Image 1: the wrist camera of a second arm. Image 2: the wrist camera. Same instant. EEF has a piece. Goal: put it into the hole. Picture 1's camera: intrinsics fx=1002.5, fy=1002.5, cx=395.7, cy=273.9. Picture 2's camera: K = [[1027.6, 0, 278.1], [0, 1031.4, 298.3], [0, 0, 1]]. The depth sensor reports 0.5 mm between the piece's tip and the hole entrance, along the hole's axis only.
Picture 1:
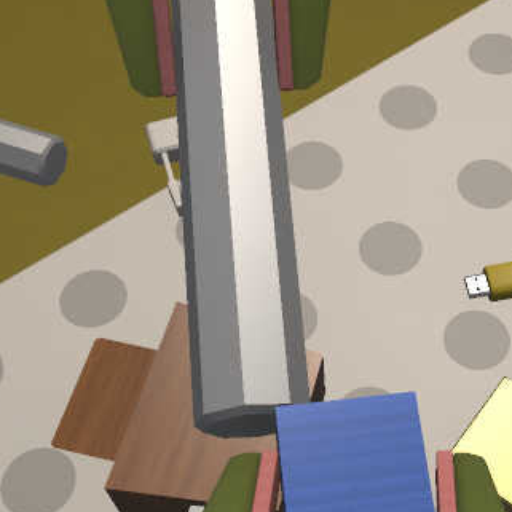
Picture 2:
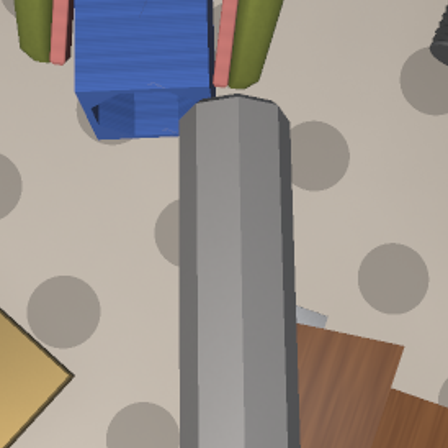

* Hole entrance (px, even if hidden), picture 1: [342, 419]
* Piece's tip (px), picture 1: [253, 426]
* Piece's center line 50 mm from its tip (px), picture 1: [231, 143]
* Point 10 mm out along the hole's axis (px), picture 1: [334, 359]
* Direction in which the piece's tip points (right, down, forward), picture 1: [0.13, 0.92, -0.36]
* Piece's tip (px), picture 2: [234, 114]
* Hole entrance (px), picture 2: [150, 114]
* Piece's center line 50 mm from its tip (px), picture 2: [239, 418]
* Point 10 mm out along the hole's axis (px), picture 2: [151, 173]
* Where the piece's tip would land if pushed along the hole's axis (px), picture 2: [234, 111]
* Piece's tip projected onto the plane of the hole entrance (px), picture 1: [253, 429]

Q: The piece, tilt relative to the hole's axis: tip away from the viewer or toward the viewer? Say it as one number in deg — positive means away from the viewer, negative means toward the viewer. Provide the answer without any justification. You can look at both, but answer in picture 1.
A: 2.7

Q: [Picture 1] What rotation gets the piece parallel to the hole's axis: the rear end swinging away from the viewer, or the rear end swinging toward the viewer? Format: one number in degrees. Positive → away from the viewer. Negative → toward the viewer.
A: 2.7

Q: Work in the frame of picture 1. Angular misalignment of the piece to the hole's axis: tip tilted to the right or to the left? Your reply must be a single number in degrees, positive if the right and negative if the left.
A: -1.1

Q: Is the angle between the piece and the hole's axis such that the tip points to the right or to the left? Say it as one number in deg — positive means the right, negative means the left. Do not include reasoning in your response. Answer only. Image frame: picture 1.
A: -1.1

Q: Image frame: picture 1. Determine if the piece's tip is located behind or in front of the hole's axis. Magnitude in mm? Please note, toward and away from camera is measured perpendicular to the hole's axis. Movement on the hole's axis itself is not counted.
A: In front, 1 mm
